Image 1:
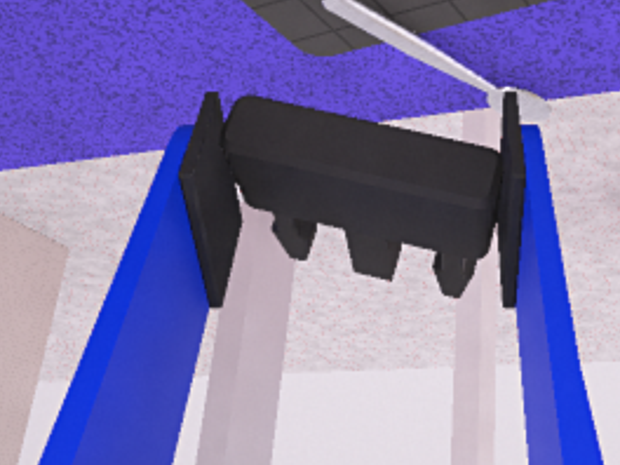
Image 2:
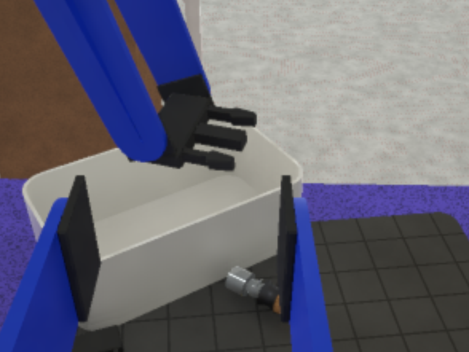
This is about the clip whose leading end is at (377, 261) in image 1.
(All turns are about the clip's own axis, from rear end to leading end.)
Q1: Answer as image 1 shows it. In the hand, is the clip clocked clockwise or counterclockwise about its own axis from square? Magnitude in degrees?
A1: 14° clockwise
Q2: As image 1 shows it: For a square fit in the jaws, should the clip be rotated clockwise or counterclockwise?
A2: Counterclockwise
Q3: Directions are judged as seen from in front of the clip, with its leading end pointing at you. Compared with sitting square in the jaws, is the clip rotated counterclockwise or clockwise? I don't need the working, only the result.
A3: Counterclockwise
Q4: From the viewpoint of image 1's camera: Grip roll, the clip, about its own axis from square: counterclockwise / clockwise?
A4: Clockwise
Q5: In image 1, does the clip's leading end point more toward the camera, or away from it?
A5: Away
